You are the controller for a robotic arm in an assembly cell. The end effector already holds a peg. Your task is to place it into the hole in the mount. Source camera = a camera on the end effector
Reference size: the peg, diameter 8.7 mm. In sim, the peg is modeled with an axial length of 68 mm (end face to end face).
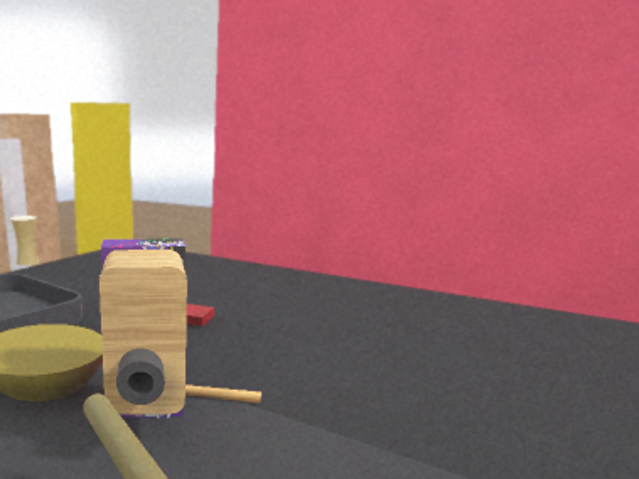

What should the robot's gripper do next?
Swing the peg's tail end 19° left and 8° away from the camera, pivoting on its tip. Shift the peg 13.9 mm right and 2.8 mm towards the camera. Then guide it straight in.
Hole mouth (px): x=140, y=383
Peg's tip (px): x=96, y=406
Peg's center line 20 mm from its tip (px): x=113, y=432
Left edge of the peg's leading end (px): x=83, y=407
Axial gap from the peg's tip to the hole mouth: 13.9 mm
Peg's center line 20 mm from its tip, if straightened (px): x=90, y=440
